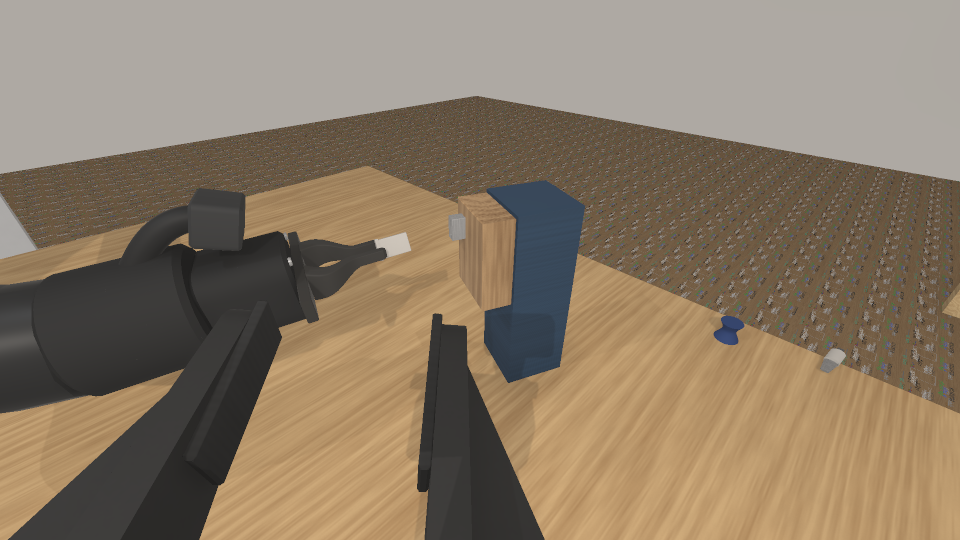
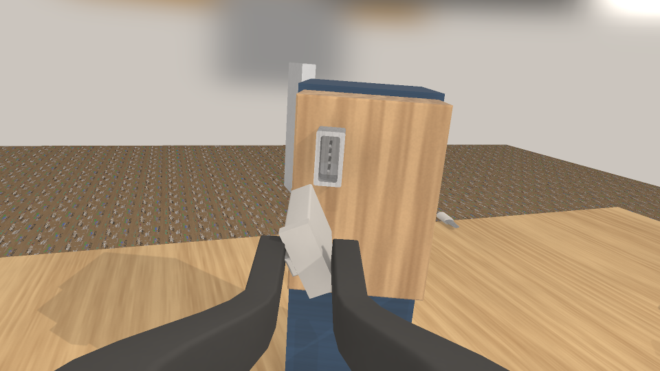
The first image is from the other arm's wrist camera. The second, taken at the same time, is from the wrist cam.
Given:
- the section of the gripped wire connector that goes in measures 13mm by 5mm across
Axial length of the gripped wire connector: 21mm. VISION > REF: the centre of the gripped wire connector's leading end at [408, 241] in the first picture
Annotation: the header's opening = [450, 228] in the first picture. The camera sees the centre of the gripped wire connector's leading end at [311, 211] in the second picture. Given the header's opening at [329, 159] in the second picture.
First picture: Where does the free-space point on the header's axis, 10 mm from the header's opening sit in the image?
[436, 230]
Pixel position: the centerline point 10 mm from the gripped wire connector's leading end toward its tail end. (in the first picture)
[393, 245]
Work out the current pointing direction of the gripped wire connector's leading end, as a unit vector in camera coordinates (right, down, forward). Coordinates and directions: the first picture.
[0.90, -0.30, 0.33]
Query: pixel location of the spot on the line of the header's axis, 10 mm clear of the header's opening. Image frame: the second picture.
[327, 167]
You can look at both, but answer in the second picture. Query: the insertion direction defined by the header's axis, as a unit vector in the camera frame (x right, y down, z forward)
[0.05, -0.28, 0.96]
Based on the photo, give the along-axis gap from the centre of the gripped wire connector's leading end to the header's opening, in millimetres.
29.6
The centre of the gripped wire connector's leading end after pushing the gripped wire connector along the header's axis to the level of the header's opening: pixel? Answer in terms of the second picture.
[320, 177]
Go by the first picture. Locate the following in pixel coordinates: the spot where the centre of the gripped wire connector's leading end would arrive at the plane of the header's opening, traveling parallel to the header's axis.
[449, 234]
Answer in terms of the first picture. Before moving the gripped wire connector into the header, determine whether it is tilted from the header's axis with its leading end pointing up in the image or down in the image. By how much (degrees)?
6° up
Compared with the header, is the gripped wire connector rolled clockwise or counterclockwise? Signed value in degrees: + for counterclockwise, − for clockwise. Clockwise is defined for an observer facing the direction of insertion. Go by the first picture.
+25
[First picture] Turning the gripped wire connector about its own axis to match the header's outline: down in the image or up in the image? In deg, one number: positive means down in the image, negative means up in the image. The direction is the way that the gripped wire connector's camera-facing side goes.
+25
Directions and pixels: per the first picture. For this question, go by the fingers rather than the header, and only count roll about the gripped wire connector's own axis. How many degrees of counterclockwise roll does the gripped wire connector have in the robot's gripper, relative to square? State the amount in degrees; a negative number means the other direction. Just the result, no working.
+25
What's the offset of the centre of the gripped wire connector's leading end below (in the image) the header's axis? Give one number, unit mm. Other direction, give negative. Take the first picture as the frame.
+3.9
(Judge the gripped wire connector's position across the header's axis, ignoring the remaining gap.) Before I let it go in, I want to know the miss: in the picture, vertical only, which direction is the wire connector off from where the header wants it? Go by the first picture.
Down
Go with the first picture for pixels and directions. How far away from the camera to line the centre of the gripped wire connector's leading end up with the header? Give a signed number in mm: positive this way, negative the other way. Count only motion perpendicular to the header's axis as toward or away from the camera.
-4.4
